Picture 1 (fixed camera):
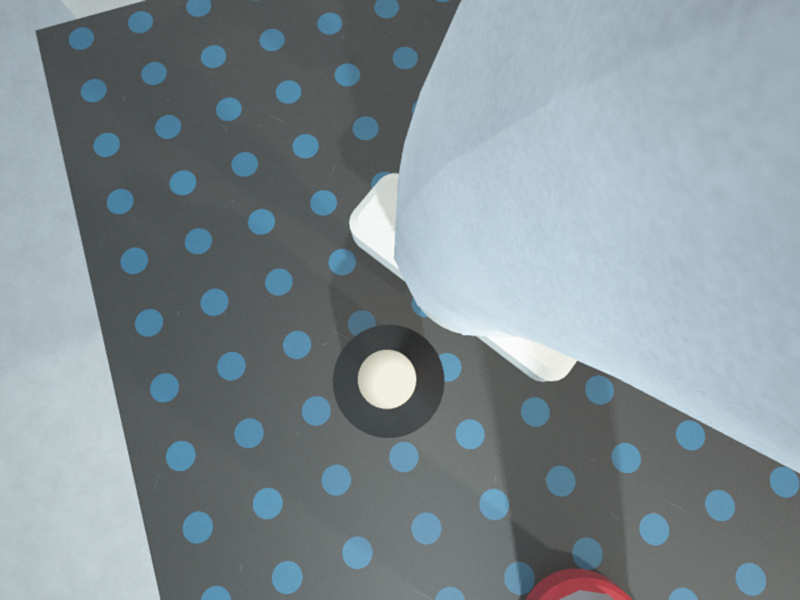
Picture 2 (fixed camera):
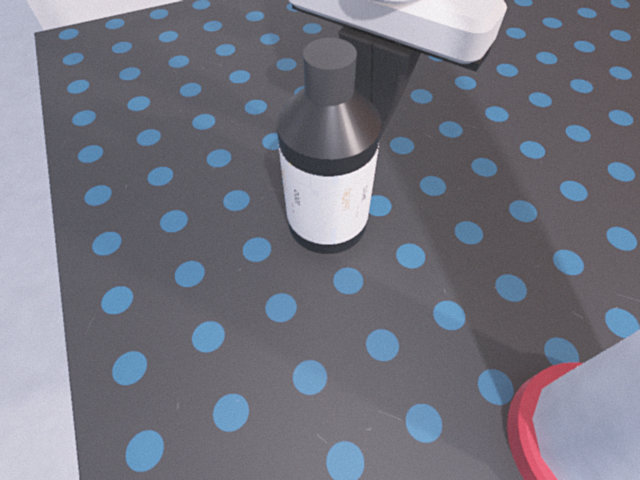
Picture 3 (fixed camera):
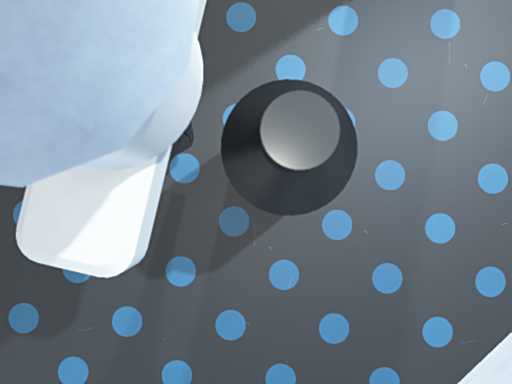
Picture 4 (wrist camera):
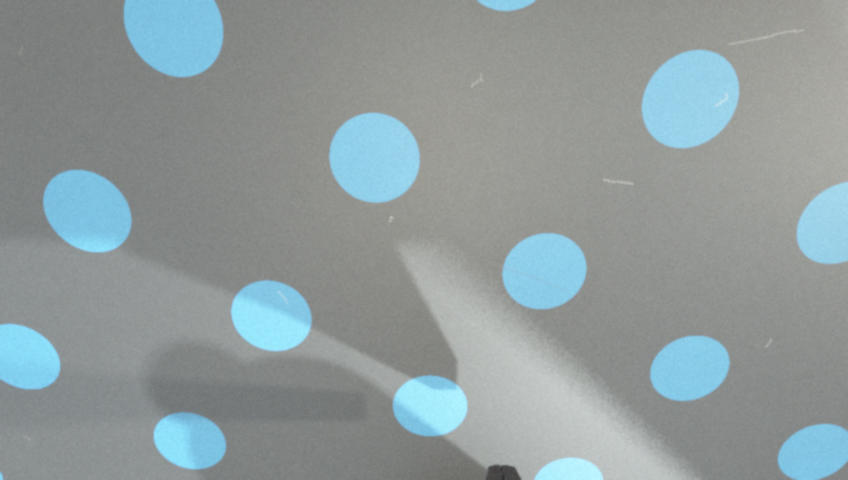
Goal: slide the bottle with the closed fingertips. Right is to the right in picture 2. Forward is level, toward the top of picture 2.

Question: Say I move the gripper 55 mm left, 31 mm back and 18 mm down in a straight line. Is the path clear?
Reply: No.
